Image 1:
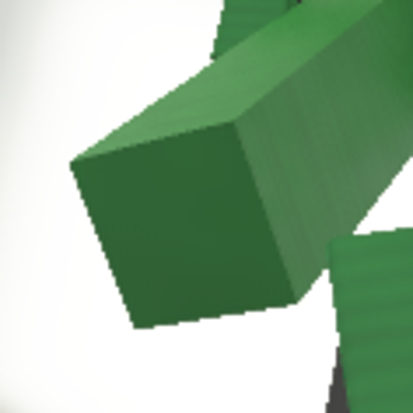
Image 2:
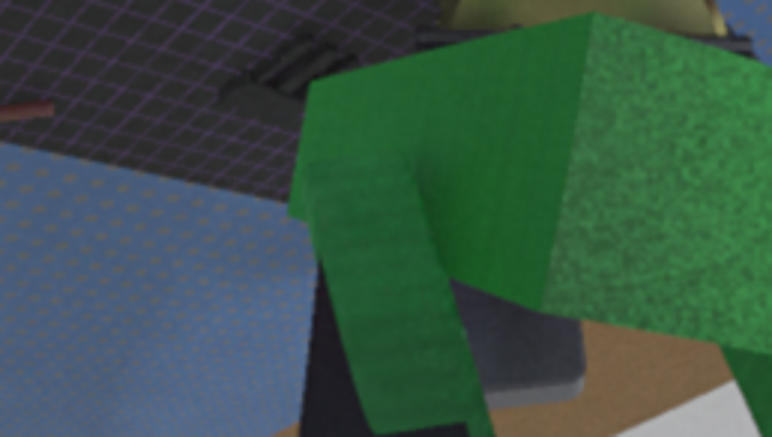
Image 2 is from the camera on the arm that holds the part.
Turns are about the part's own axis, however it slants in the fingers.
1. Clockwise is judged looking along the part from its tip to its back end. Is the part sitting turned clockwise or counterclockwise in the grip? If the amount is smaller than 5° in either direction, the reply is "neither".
Counterclockwise
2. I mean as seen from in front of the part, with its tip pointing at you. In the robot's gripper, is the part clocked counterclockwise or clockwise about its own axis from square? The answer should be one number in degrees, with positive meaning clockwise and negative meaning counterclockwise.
-19.1
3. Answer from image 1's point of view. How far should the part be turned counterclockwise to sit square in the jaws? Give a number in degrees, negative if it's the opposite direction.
-19.1
